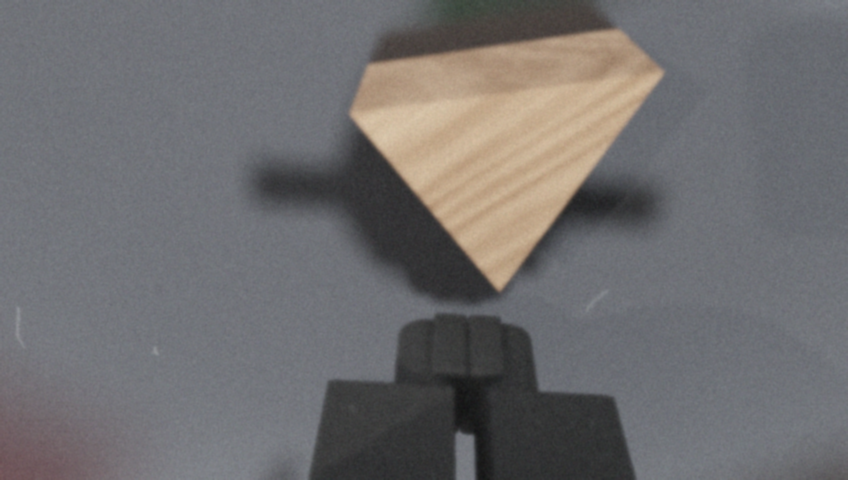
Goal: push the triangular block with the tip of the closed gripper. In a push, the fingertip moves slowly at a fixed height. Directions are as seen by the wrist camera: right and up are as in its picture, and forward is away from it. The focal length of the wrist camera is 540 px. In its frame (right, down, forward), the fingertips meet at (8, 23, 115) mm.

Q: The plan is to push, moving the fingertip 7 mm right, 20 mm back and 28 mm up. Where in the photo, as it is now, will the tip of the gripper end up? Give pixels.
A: (508, 208)

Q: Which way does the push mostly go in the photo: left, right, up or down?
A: up

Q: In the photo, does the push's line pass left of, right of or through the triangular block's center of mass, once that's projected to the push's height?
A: Right of it

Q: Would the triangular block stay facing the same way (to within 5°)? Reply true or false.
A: false

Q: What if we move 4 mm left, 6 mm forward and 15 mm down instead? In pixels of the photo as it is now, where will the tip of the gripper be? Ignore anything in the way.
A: (443, 406)

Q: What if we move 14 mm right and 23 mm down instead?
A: (527, 455)

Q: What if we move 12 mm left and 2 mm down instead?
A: (408, 356)
